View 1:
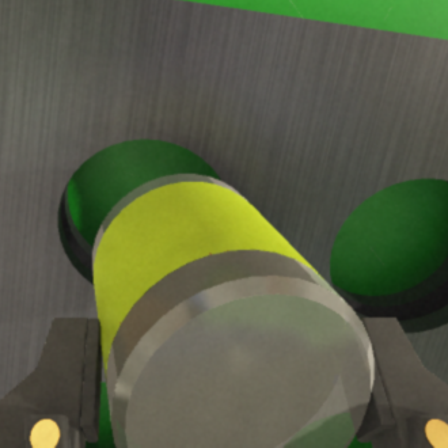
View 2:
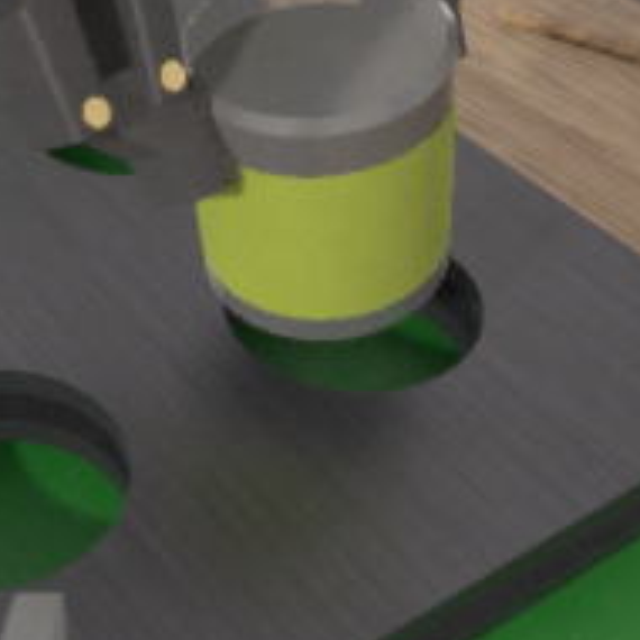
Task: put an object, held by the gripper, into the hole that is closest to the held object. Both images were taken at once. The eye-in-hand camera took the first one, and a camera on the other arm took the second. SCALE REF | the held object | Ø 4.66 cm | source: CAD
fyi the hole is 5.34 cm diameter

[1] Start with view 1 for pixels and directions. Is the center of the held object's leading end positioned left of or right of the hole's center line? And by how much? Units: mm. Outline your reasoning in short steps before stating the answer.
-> Leading end at (177, 252), hole at (145, 223)
Gap along the axis ≈ 16.0 mm
Pushed straight in, it lands at (173, 225)
Its miss has a component of 28.2 px right
Scale that way ≈ 3.28 px/mm
Offset = 28.2 / 3.28 = 8.6 mm
Answer: right, 8.6 mm
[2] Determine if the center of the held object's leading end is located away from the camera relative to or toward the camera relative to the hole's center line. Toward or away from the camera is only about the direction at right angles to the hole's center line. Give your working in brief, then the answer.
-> View 1: leading end at (177, 252), hole at (145, 223)
View 2: leading end at (325, 255), hole at (352, 300)
Let g be the gap along the axis, d the offset away from view 1's camera, and s the offset to the right in view 1
s ≈ 8.6 mm
In view 1 it looks 7.9 mm out along the axis: 0.44 g + 0.9 d - 0.06 s = 7.9
In view 2 it looks 8.1 mm out along the axis: 0.76 g + 0.36 d - 0.54 s = 8.1
Solving: g = 16.1 mm, d = 1.5 mm
Answer: away
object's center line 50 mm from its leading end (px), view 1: (247, 398)
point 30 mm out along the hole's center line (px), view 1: (146, 278)
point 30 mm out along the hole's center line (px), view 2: (366, 181)
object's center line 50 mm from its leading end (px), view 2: (315, 45)
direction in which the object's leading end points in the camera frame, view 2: [0.14, 0.64, 0.75]
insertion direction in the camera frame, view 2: [0.02, 0.73, 0.68]
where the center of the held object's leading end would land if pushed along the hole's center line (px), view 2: (319, 317)
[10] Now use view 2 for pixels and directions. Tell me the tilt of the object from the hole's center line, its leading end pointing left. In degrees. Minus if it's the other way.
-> -6
